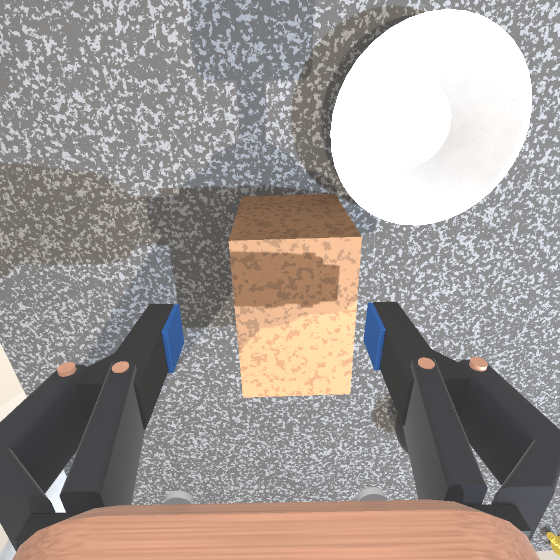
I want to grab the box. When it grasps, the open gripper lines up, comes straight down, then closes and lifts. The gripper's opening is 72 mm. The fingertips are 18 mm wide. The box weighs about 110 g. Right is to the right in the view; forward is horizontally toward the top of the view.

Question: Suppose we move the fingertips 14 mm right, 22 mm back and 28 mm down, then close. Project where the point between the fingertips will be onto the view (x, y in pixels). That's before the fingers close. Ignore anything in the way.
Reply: (303, 328)

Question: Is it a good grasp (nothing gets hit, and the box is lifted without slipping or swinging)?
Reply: No.

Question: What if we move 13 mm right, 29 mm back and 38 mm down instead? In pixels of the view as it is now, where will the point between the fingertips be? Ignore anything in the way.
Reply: (298, 328)

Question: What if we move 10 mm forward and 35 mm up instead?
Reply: (274, 358)

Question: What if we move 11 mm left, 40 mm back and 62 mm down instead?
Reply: (254, 321)

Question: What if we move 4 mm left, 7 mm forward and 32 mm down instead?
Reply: (264, 272)

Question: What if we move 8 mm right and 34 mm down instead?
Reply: (291, 282)

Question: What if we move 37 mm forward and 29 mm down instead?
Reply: (273, 210)

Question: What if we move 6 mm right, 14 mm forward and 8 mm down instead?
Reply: (288, 281)
